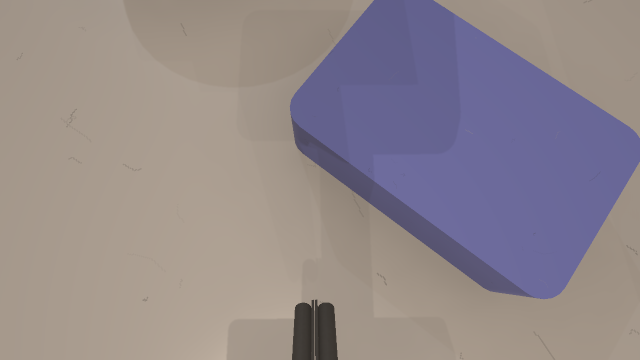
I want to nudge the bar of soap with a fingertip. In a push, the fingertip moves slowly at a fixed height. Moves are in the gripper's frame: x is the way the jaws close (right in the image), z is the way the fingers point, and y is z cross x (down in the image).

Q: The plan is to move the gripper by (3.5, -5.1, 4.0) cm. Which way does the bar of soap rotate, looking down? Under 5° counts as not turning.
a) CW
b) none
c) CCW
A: a

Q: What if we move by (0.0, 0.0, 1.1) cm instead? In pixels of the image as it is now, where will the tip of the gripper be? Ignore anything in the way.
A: (314, 300)
